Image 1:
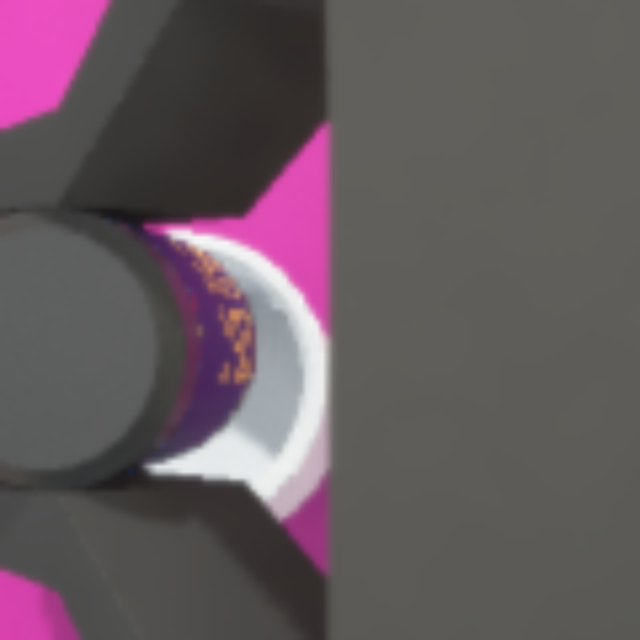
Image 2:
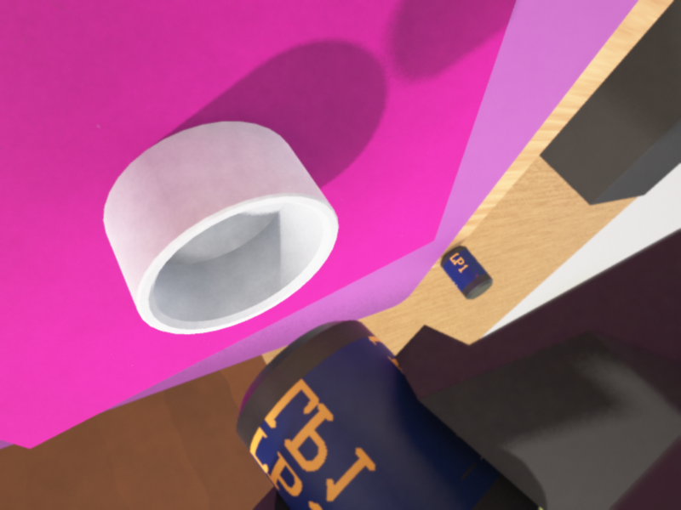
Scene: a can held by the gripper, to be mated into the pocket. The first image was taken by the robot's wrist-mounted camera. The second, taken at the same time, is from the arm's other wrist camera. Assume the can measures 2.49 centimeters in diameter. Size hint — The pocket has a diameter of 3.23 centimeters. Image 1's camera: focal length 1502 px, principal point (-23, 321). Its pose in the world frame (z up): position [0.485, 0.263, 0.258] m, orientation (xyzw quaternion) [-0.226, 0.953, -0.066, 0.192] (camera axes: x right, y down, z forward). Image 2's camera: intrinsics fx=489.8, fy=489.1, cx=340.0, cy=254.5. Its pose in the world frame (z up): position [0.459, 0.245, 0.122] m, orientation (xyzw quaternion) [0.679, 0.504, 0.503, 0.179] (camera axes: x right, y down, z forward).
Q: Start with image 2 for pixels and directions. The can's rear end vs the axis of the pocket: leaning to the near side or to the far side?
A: near side

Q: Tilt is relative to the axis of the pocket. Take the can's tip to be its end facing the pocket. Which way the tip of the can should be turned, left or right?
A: It should be turned to the right.

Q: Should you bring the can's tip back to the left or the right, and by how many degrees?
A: The right, 11°

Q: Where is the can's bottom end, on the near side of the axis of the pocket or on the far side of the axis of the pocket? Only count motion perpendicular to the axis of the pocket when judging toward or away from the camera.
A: near side
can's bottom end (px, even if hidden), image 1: (147, 347)
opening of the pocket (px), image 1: (169, 380)
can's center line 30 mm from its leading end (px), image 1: (64, 348)
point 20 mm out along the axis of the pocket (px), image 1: (129, 348)
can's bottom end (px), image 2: (297, 371)
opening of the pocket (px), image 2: (247, 272)
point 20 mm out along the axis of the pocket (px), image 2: (299, 367)
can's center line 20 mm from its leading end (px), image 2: (386, 475)
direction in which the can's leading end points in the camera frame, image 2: [-0.66, -0.62, 0.43]
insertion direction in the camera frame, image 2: [-0.50, -0.75, 0.43]
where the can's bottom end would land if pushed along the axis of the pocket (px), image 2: (241, 268)
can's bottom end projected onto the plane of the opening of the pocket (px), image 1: (187, 381)

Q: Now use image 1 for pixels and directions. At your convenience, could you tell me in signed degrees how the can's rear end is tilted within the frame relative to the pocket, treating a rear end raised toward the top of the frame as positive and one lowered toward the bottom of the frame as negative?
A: -11°

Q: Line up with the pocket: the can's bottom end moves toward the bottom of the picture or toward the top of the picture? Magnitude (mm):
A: up, 0.3 mm
